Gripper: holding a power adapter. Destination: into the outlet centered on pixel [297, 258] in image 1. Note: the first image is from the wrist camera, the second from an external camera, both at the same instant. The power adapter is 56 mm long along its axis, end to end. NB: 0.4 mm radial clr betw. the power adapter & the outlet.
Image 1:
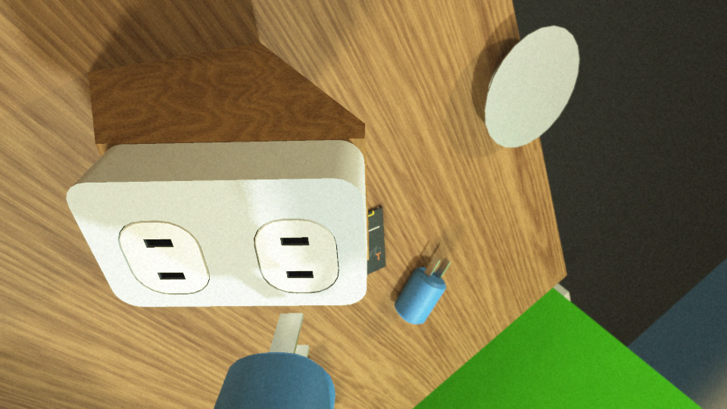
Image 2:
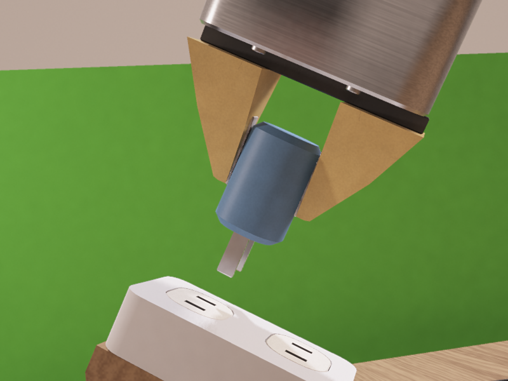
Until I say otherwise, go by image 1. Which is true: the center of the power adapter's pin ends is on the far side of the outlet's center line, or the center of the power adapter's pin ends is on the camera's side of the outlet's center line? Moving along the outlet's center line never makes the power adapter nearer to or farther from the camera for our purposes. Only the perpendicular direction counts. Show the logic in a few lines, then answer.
Image 1: tip at (295, 330), outlet at (297, 258)
Image 2: tip at (229, 271), outlet at (200, 303)
Let g be the gap along the axis, d the offset away from image 1's camera, and s the offset to the right in image 1
s ≈ 3.2 mm
In image 1 it looks 20.1 mm out along the axis: 0.69 g + 0.72 d - 0.01 s = 20.1
In image 2 it looks 15.0 mm out along the axis: 0.97 g + 0.21 d + 0.11 s = 15.0
Solving: g = 11.4 mm, d = 17.0 mm
Answer: far side

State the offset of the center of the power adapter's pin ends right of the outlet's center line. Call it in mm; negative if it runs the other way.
3.2

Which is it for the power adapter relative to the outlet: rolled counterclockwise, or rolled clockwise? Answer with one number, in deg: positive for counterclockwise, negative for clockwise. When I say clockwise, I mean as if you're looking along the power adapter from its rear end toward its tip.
2

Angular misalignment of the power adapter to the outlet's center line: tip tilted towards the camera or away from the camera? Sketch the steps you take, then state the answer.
If it were straight, the power adapter would be seen about 52° from end-on
It's seen about 48° from end-on
Its rear end leans 52 - 48 = 4° towards the camera, so its tip points away from the camera
Answer: away
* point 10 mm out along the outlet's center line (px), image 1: (292, 284)
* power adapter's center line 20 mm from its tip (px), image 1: (280, 392)
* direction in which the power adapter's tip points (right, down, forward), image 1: [0.06, -0.52, 0.85]
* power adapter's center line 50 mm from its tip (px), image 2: (283, 149)
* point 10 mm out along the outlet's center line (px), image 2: (211, 277)
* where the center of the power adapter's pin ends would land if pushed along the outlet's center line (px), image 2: (217, 298)
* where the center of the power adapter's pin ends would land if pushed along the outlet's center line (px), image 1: (300, 300)
